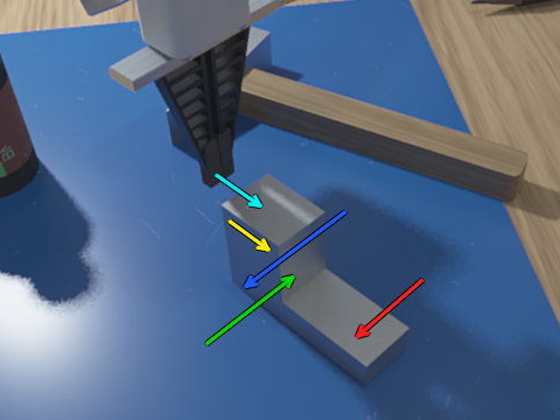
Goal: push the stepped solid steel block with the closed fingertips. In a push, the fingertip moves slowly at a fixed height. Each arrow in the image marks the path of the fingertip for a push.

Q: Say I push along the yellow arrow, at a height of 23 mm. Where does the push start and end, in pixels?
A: From (230, 221) to (268, 249)

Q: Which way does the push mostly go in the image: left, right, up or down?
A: right

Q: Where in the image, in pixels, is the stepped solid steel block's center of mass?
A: (295, 270)

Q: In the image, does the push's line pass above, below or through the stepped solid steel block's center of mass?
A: Through it

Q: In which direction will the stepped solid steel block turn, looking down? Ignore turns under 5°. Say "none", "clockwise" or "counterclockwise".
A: none
